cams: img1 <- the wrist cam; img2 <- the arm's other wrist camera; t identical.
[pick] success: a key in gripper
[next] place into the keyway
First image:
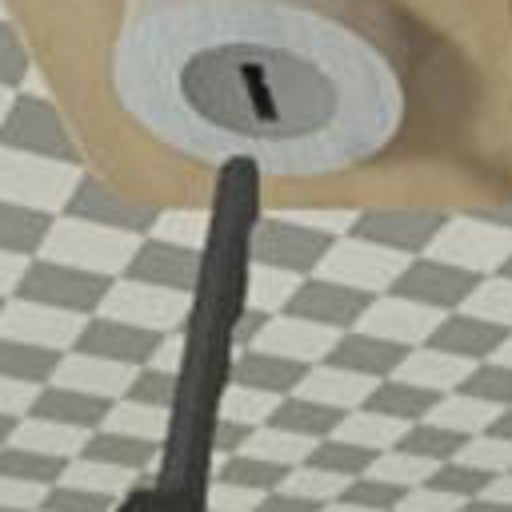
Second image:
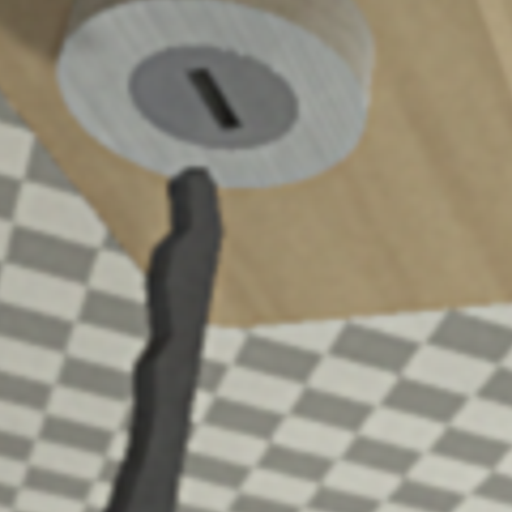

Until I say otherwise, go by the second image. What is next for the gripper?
It's lined up and straight, so push it straight in.
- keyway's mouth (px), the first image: [259, 92]
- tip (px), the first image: [246, 163]
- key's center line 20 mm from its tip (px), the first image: [207, 368]
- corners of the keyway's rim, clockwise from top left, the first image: [238, 63], [261, 63], [280, 120], [258, 120]
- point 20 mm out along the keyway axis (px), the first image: [224, 284]
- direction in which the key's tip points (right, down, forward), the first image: [0.00, -0.83, 0.56]
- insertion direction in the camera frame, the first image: [0.00, -0.83, 0.56]
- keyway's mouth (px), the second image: [214, 99]
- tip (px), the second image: [200, 175]
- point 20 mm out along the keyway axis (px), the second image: [176, 305]
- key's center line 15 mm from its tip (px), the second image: [170, 336]
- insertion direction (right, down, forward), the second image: [0.00, -0.83, 0.56]
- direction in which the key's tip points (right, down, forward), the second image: [0.00, -0.83, 0.56]
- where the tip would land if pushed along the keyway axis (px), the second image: [214, 99]
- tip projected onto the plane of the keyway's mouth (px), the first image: [259, 93]
